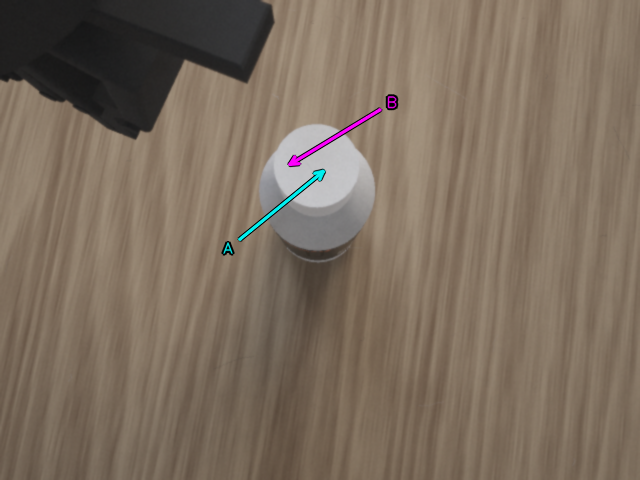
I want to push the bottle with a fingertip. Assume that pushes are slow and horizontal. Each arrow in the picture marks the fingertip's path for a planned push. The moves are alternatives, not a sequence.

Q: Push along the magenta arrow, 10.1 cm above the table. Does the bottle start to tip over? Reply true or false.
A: true

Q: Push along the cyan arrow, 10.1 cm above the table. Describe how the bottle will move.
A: It starts to tip over.

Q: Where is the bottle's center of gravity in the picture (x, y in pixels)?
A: [317, 205]
